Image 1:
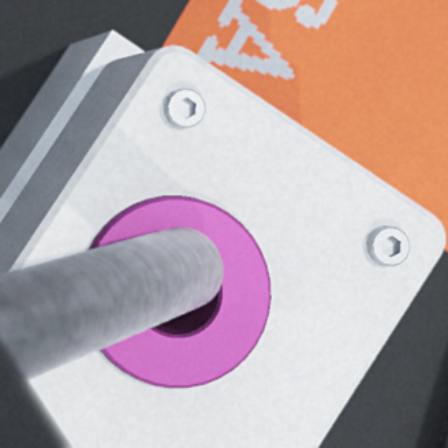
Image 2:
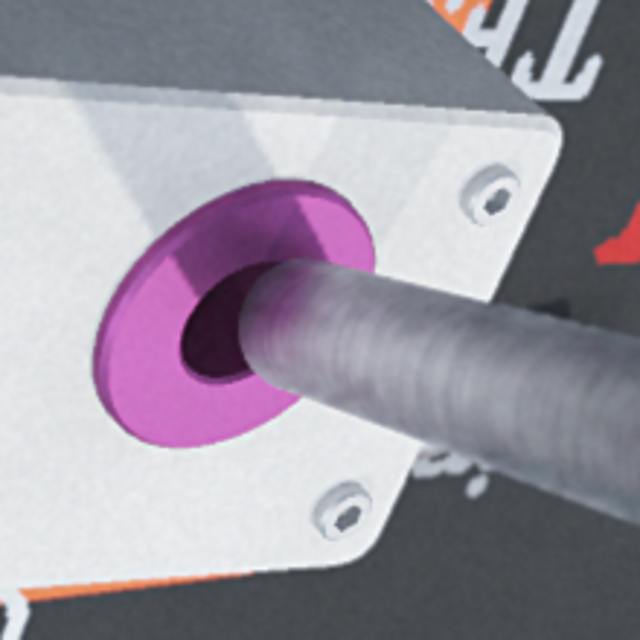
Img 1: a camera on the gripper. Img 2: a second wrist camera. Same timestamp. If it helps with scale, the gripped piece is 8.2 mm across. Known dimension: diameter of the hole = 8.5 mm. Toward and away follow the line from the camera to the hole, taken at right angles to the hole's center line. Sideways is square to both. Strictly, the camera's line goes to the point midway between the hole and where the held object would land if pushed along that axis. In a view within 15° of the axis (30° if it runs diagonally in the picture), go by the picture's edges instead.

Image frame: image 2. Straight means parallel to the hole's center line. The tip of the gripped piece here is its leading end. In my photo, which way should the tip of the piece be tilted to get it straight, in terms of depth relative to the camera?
Toward the camera
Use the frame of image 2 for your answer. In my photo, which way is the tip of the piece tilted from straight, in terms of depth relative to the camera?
Away from the camera
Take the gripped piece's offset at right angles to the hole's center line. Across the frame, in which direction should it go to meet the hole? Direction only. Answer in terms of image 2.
left
